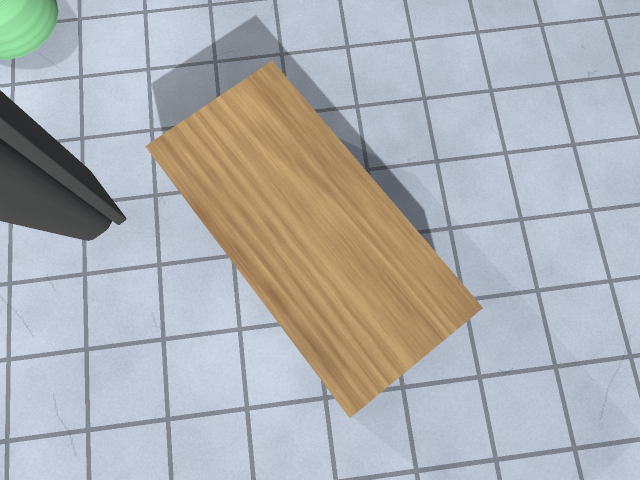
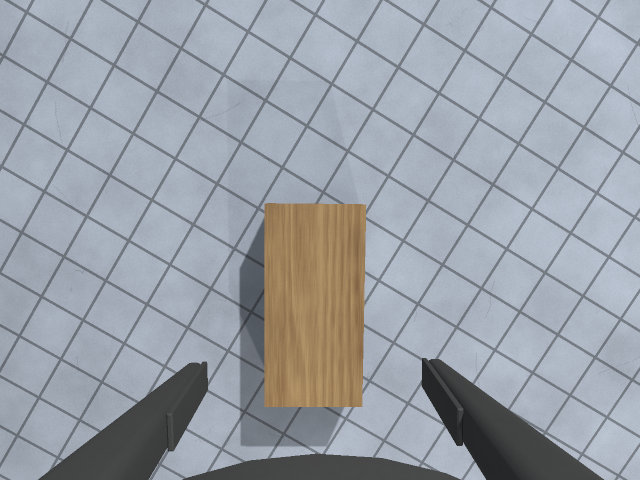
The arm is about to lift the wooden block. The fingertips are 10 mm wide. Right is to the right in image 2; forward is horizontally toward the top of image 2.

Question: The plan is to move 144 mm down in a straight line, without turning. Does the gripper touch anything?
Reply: Yes
